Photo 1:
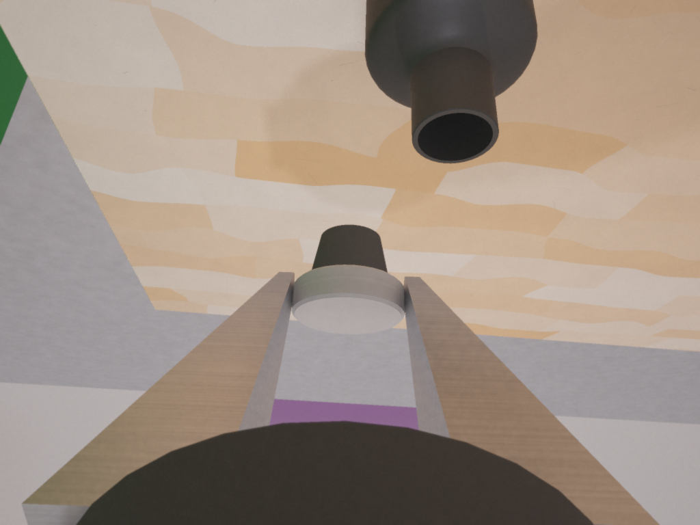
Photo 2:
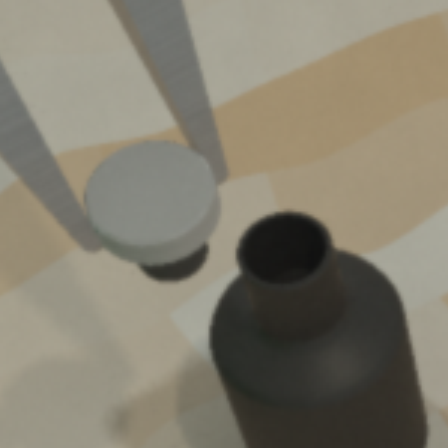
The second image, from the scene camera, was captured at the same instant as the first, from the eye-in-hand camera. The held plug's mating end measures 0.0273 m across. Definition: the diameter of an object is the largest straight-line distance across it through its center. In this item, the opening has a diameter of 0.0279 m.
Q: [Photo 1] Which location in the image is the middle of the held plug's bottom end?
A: (350, 239)
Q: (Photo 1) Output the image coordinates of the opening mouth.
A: (454, 138)
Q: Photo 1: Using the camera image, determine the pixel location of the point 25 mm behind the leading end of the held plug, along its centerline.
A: (348, 303)
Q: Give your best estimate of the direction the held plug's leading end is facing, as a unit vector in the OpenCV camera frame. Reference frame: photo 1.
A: [0.03, -0.90, 0.44]
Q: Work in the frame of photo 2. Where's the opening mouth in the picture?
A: (284, 249)
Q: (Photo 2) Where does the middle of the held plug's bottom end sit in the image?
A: (172, 253)
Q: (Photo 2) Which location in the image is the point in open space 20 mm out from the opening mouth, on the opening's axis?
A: (273, 211)
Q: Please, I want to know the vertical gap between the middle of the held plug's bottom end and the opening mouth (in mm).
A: 39 mm
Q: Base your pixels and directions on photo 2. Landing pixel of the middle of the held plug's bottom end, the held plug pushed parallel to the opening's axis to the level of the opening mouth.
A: (201, 327)
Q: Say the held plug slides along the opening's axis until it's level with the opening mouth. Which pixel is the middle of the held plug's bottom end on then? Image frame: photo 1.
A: (353, 152)
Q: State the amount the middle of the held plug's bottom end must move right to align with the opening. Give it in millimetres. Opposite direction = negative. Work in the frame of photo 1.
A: 39
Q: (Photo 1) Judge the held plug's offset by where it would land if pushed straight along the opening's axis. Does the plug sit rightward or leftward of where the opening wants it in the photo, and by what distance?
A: Leftward, 39 mm
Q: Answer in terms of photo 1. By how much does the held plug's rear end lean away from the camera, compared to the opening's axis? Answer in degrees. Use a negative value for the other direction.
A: 0
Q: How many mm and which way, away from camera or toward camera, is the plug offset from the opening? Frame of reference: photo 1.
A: 6 mm away from the camera.
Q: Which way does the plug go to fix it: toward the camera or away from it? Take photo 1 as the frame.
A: Toward the camera, 6 mm.
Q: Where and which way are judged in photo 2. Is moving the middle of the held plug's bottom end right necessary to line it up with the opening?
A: yes
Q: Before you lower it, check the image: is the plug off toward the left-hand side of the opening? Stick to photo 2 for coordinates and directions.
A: Yes
